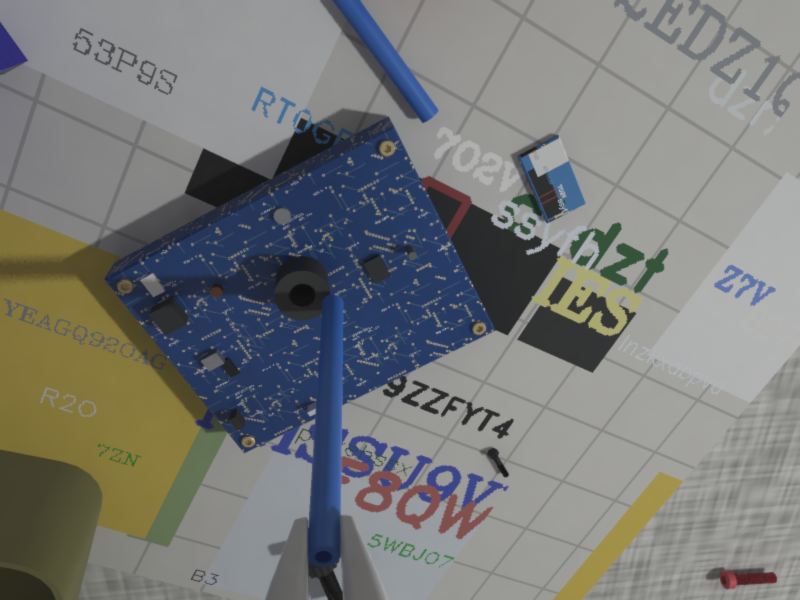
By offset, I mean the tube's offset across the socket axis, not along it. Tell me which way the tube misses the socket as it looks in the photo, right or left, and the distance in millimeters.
Right, 10.6 millimeters
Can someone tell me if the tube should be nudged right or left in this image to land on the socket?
It should be nudged left.
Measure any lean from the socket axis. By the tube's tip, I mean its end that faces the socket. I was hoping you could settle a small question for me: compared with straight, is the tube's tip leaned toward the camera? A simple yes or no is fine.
Yes
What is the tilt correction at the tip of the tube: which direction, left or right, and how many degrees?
Left, 3°
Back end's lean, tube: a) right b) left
b
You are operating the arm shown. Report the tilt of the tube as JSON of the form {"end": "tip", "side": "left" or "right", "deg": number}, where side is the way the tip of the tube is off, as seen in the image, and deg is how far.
{"end": "tip", "side": "right", "deg": 3}
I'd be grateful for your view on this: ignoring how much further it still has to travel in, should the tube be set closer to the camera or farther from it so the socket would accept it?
closer
